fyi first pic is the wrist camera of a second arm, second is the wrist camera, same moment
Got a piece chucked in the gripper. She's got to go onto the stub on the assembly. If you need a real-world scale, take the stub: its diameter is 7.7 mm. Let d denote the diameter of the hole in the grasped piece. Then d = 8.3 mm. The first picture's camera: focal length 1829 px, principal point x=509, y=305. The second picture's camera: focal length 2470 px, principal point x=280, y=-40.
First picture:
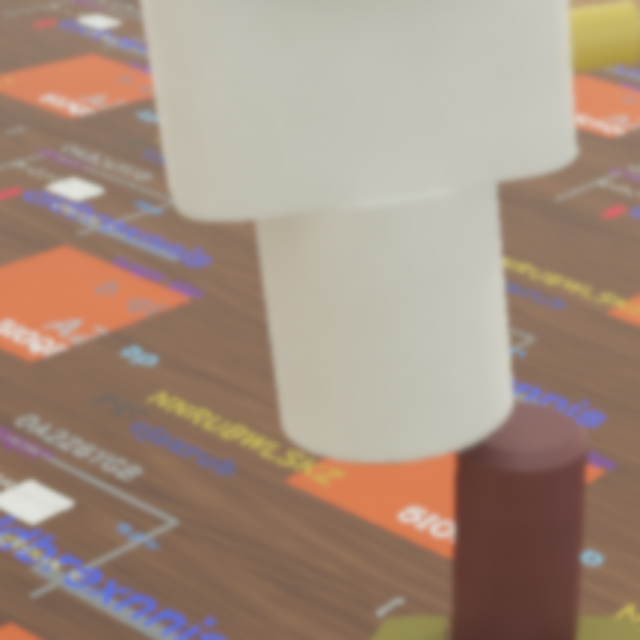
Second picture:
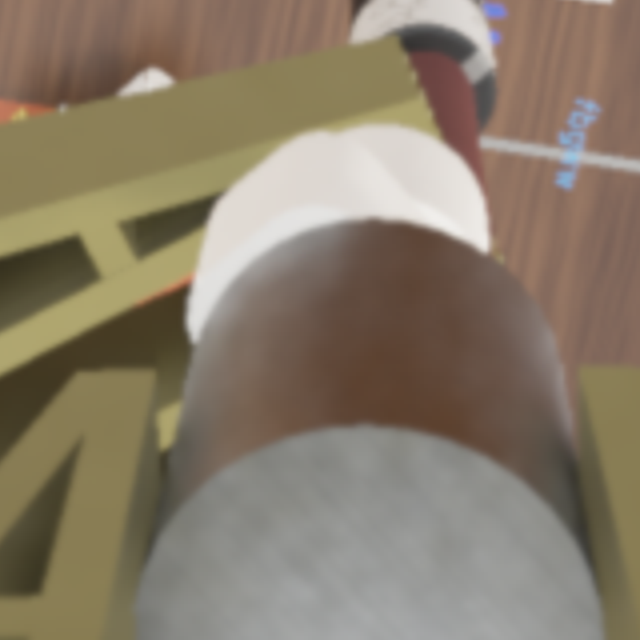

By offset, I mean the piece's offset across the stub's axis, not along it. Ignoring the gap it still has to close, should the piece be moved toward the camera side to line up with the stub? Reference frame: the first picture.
No
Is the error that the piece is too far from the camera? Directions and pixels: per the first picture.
No
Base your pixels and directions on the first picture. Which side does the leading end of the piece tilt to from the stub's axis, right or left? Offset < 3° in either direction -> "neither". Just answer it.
Right
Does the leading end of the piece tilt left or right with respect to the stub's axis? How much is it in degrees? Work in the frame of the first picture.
6° right
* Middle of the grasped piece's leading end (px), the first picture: x=397, y=412
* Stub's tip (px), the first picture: x=522, y=425
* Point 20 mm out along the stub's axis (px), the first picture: x=534, y=90
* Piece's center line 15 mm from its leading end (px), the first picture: x=371, y=160
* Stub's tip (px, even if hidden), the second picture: x=440, y=303
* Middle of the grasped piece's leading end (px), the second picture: x=381, y=224
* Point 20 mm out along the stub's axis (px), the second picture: x=452, y=460
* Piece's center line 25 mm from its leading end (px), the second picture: x=376, y=373
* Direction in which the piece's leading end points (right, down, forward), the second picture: [0.05, -0.21, 0.98]
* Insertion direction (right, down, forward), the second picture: [0.03, -0.31, 0.95]
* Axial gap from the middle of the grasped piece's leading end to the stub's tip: 1.1 mm
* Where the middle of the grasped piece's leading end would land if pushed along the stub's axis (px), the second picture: x=381, y=216
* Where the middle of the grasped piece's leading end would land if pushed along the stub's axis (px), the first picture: x=397, y=429
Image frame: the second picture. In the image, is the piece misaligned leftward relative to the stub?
Yes
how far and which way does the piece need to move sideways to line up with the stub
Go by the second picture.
3.4 mm right
